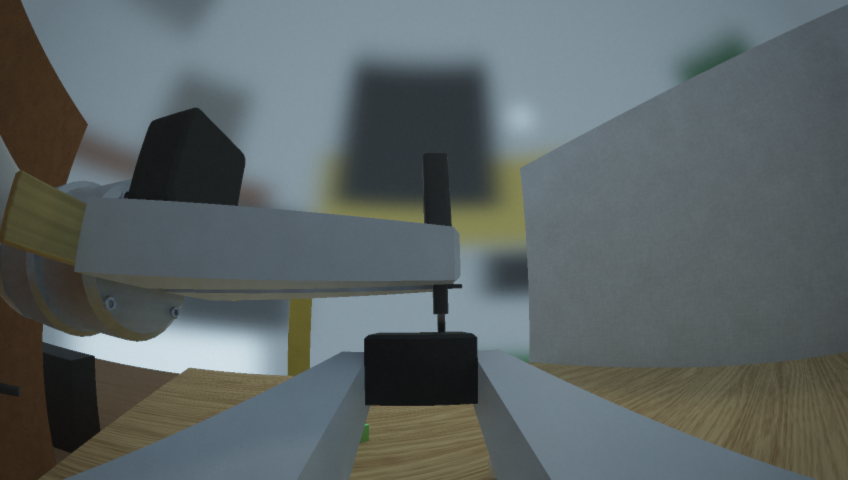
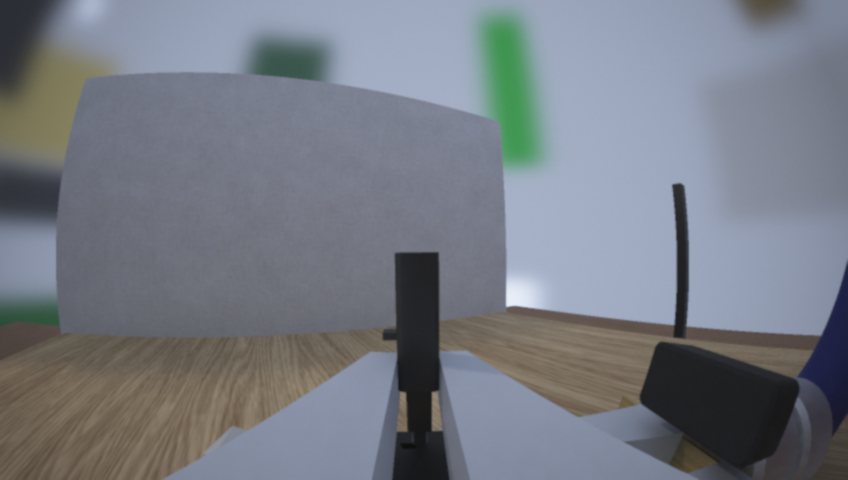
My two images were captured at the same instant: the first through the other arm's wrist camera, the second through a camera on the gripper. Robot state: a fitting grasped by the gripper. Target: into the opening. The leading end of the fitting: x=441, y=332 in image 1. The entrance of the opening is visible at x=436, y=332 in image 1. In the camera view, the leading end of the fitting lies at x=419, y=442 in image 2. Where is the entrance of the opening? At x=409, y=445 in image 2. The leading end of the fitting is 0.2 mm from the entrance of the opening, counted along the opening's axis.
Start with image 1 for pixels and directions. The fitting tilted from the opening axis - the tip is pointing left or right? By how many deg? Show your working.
Tip at x=441, y=332
30 mm back along its center line: x=437, y=221
If it were straight, that would be at x=438, y=221
The difference has a component of 1.4 px left
At about 3.62 px/mm, that's 1.4 / 3.62 = 0.4 mm
Its back end leans asin(0.4 / 30) = 1° that way, so its tip points right
Answer: Right, 1 degree
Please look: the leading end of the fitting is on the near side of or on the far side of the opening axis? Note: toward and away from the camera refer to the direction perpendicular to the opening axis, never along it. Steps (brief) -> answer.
Image 1: tip at x=441, y=332, opening at x=436, y=332
Image 2: tip at x=419, y=442, opening at x=409, y=445
Let g be the gap along the axis, d the offset away from image 1's camera, and s the offset to the right in image 1
s ≈ 1.3 mm
In image 1 it looks 0.1 mm out along the axis: 1.0 g + 0.03 d = 0.1
In image 2 it looks 2.8 mm across the axis (right is positive): -1.0 d + 0.09 s = 2.8
Solving: g = 0.2 mm, d = -2.7 mm
Answer: Near side
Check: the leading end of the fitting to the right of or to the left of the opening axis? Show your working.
Tip at x=441, y=332, opening at x=436, y=332
Gap along the axis ≈ 0.2 mm
Pushed straight in, it lands at x=441, y=332
Its miss has a component of 5.0 px right
Scale that way ≈ 3.79 px/mm
Offset = 5.0 / 3.79 = 1.3 mm
Answer: Right
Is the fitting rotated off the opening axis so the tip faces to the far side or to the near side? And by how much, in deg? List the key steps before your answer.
If it were straight, the fitting would be seen about 88° from end-on
It's seen about 88° from end-on
Its back end leans 88 - 88 = 0°
Answer: 0 degrees
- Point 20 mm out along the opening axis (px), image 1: x=434, y=259
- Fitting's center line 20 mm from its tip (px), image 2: x=418, y=374
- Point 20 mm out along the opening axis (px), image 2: x=406, y=377
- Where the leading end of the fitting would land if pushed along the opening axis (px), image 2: x=419, y=443
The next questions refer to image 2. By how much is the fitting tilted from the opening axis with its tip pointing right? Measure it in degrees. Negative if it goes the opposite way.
0
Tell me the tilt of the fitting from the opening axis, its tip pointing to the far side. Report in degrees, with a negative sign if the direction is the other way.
1
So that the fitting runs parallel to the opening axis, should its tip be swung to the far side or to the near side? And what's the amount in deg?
Near side, 1 degree
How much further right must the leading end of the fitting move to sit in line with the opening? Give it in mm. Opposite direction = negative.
-2.8
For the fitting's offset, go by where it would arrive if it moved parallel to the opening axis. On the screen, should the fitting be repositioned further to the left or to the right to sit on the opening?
It should be repositioned further to the left.
